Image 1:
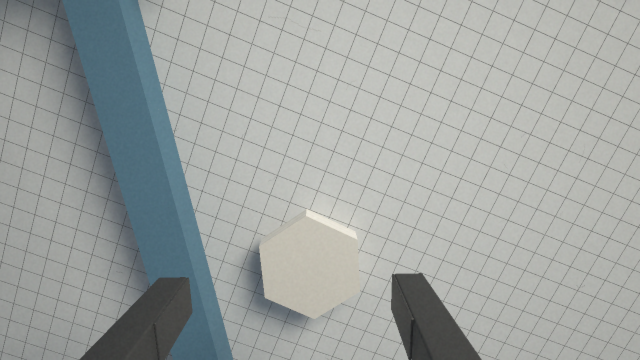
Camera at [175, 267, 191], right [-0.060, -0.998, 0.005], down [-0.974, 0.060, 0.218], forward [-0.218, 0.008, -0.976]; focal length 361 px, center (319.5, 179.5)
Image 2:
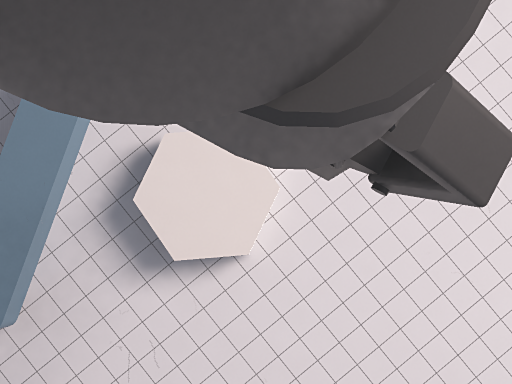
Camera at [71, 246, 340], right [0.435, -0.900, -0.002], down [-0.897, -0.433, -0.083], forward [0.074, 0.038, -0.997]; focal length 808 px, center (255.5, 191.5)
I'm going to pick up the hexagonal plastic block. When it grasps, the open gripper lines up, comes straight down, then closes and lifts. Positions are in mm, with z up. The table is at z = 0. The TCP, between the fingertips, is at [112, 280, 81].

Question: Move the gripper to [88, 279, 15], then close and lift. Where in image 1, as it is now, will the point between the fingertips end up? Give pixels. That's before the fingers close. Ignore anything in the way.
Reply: [305, 268]

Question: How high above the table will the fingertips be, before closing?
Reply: 15 mm

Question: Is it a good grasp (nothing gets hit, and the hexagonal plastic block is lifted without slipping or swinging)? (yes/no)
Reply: no

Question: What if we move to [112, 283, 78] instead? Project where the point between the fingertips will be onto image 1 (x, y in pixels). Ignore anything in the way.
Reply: [284, 288]

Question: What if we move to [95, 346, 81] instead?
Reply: [105, 347]

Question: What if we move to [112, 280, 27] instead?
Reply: [299, 234]
